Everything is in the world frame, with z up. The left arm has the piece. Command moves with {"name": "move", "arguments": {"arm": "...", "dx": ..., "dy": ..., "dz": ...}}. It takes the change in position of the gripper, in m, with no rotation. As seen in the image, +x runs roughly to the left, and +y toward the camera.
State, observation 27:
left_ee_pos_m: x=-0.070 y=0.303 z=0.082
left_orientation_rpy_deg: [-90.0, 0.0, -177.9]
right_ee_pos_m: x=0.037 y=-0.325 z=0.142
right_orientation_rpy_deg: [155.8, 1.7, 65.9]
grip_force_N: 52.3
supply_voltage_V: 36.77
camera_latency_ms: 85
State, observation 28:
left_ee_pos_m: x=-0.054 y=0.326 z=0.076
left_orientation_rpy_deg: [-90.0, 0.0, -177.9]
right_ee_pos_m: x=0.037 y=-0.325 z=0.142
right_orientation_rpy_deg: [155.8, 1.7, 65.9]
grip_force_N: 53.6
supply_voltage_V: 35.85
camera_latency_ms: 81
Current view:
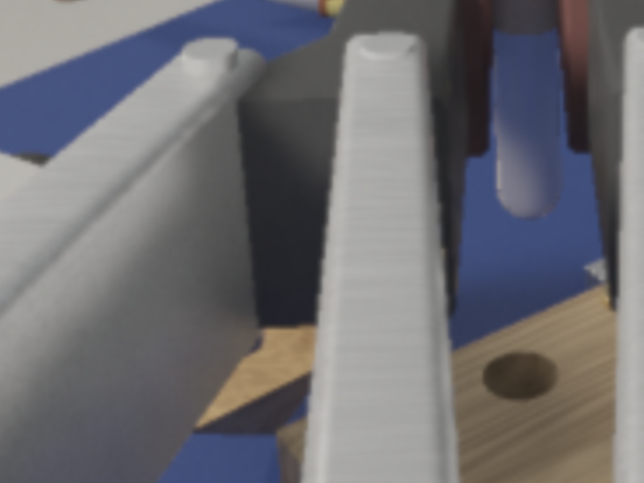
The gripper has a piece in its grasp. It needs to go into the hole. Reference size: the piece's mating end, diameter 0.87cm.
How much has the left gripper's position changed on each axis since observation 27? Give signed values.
x=0.016 y=0.023 z=-0.006
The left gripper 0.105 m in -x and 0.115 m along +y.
{"name": "move", "arguments": {"arm": "left", "dx": -0.105, "dy": 0.115, "dz": 0.000}}
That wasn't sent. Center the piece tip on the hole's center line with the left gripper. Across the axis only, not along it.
{"name": "move", "arguments": {"arm": "left", "dx": 0.002, "dy": 0.004, "dz": 0.000}}
